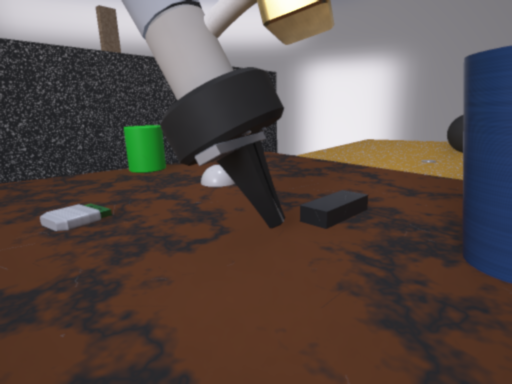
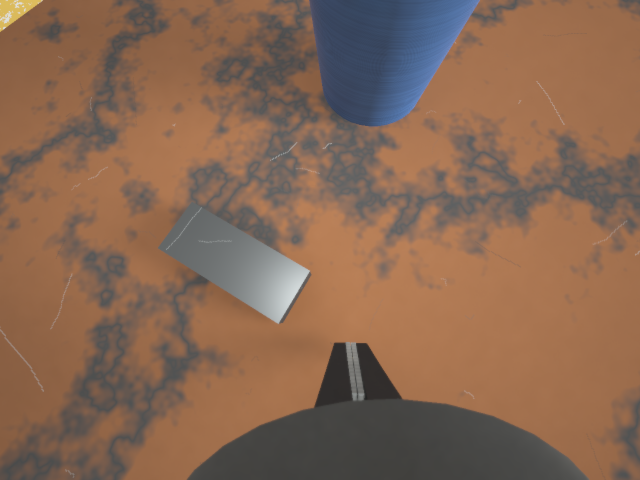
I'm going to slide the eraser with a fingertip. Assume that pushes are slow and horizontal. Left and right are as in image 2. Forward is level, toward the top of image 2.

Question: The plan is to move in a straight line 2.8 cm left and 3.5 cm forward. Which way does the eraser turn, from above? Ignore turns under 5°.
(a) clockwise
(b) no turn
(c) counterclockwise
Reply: c

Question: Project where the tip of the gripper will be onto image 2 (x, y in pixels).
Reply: (280, 262)

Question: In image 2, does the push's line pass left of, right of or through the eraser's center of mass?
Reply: Right of it
